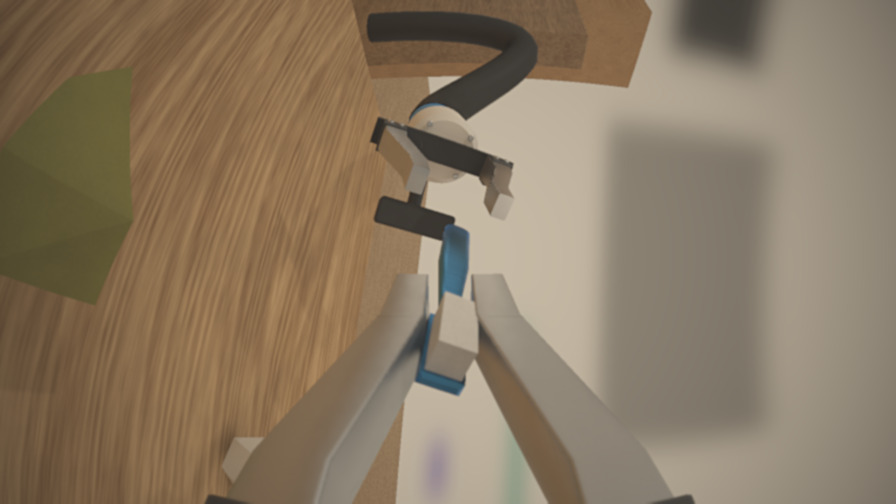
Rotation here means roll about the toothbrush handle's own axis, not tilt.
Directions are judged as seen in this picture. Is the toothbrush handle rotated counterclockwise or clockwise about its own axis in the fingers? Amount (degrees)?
clockwise, 22°

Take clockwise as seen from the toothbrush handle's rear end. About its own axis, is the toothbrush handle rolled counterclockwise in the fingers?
no

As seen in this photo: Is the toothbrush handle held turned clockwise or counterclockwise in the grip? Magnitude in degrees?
clockwise, 22°

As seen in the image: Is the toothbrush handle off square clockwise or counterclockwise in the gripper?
clockwise
